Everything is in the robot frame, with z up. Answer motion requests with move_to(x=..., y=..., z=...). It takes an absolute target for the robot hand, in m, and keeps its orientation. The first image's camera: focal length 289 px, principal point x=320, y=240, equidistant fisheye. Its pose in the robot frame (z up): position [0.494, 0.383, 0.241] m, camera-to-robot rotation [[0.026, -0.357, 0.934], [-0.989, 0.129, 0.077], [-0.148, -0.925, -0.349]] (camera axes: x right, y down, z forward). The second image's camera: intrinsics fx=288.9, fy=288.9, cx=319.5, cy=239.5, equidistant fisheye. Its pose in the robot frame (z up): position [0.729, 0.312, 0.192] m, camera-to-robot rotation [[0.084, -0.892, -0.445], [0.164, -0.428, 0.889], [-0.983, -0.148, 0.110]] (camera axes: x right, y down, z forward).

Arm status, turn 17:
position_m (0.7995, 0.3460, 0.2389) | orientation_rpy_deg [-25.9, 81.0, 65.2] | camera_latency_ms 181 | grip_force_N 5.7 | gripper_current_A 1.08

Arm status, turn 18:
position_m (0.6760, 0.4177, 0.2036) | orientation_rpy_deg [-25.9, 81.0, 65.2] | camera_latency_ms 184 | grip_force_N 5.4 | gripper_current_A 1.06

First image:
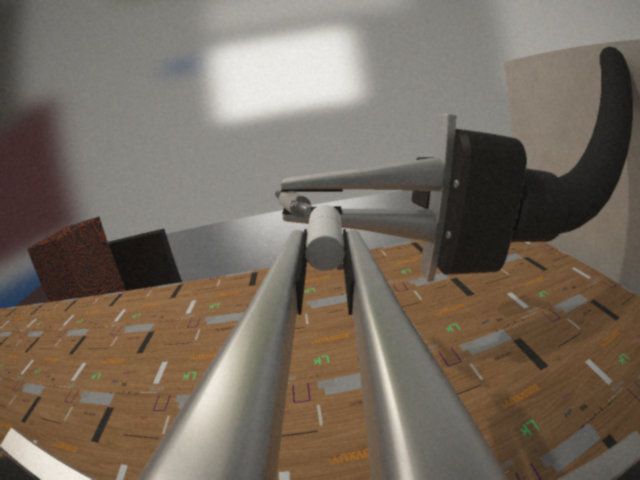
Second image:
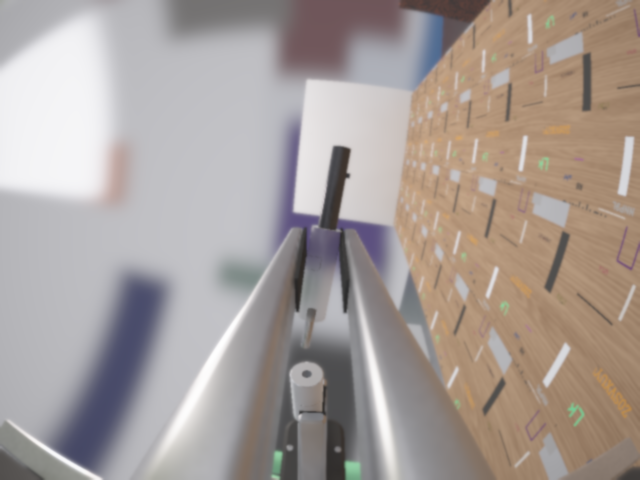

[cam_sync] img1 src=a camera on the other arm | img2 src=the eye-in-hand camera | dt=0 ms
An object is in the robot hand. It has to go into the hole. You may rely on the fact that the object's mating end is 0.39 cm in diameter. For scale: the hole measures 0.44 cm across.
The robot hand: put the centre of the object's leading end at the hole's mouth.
move_to(x=0.6674, y=0.4093, z=0.2007)
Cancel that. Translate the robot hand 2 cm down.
move_to(x=0.6760, y=0.4177, z=0.1836)
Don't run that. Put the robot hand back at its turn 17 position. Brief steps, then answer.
Now at (0.6760, 0.4177, 0.2036)
Move by (0.1235, -0.0717, 0.0353)
x: 0.6760 + 0.1235 = 0.7995
y: 0.4177 - 0.0717 = 0.3460
z: 0.2036 + 0.0353 = 0.2389
=> move_to(x=0.7995, y=0.3460, z=0.2389)
